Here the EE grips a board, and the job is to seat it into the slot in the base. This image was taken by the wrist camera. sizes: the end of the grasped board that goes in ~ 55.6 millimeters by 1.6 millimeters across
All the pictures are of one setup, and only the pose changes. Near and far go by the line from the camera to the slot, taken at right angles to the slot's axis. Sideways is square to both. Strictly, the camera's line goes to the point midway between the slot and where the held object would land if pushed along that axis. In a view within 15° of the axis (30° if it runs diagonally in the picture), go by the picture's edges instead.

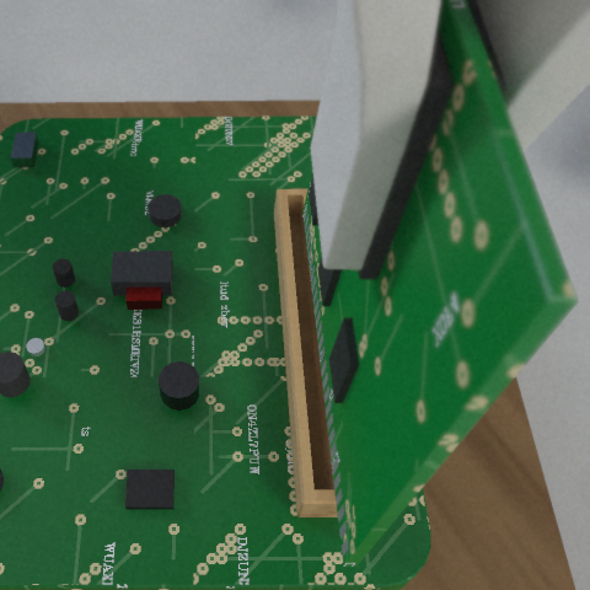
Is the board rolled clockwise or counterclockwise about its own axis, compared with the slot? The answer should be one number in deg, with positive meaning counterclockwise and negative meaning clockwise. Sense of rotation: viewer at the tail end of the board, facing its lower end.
0.3

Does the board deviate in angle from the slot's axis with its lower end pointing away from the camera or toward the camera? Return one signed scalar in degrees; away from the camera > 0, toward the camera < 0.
-1.1

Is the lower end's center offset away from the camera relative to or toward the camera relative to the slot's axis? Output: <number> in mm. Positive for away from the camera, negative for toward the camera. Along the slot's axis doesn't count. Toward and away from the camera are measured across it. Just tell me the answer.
-13.8

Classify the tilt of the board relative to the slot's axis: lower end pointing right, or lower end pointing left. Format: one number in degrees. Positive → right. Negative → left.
-1.8

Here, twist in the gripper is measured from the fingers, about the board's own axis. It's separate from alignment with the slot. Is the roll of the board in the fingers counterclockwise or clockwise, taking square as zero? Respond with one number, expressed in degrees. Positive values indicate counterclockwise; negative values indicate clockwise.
1.0
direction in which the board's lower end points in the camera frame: [-0.02, 0.57, 0.82]

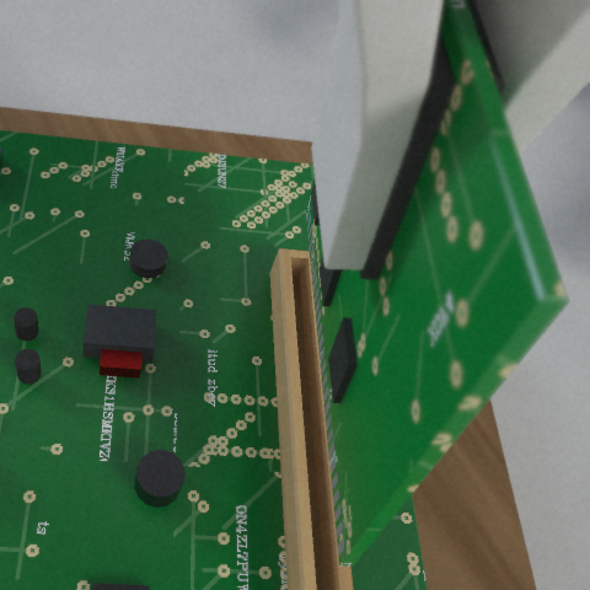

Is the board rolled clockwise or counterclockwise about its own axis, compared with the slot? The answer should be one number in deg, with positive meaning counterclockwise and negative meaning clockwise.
-0.1

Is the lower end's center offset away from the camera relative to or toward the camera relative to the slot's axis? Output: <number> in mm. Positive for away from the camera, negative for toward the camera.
4.4

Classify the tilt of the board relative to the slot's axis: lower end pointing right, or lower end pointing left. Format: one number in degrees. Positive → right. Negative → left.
5.6

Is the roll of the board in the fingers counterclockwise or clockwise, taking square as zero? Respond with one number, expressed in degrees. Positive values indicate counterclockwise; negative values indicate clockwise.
0.0
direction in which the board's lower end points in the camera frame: [-0.02, 0.57, 0.82]
